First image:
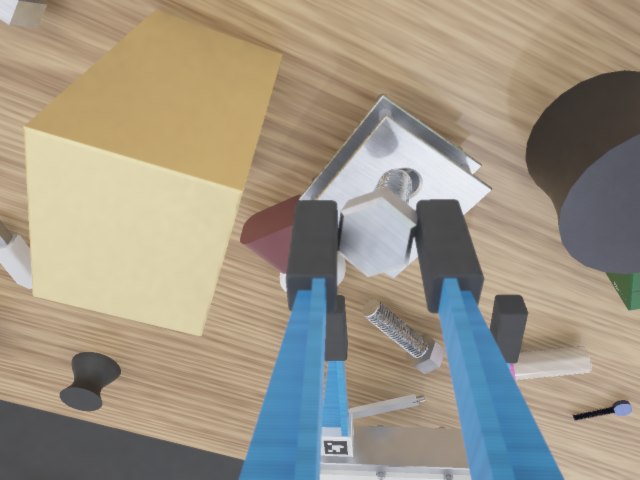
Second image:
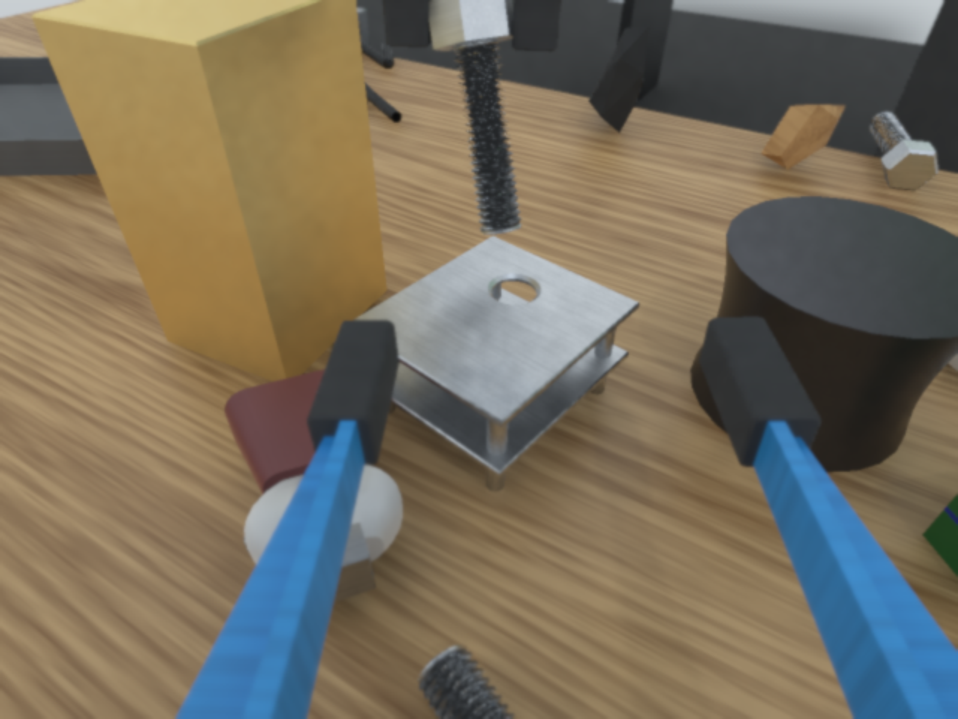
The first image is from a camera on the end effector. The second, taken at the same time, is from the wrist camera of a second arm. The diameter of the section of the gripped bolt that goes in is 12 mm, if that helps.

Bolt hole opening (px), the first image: (403, 184)
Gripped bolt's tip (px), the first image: (395, 184)
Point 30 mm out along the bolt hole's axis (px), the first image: (411, 232)
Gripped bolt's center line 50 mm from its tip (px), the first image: (377, 230)
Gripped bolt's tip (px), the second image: (501, 229)
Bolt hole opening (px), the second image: (514, 288)
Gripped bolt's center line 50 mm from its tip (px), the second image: (473, 26)
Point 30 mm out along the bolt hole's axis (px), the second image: (520, 188)
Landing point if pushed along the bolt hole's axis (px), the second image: (499, 270)
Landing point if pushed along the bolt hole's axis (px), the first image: (392, 165)
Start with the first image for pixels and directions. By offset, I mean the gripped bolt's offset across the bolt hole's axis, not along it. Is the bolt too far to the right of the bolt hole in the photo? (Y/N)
N
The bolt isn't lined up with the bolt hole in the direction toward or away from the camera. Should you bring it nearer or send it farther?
Farther
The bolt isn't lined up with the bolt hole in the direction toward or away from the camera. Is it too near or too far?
Too near
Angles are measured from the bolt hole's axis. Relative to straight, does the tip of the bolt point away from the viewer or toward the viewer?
away
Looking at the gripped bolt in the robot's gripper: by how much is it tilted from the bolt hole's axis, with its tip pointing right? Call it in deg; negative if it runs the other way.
6.9
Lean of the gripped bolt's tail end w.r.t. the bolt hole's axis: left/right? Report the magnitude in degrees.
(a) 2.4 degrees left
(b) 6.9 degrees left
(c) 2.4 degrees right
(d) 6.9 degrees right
b
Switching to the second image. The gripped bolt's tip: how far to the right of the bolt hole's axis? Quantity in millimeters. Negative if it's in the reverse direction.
-4.4
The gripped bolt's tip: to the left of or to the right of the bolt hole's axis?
Left
